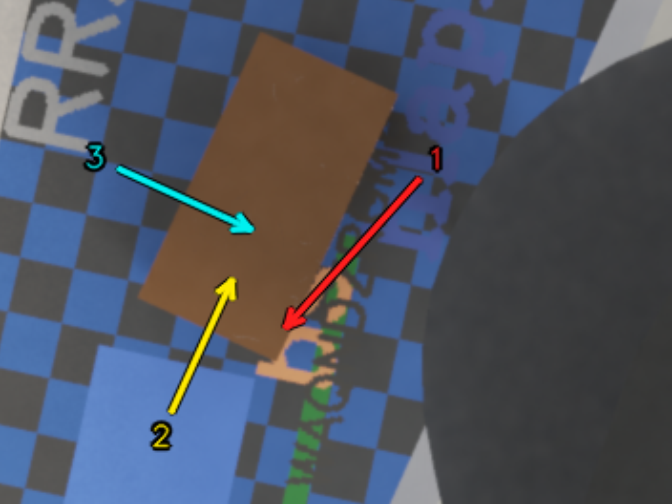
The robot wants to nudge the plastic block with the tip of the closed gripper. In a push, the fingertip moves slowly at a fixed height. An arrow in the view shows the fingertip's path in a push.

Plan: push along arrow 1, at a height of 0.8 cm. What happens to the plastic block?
It slides, and turns clockwise by about 10° (seen from above).
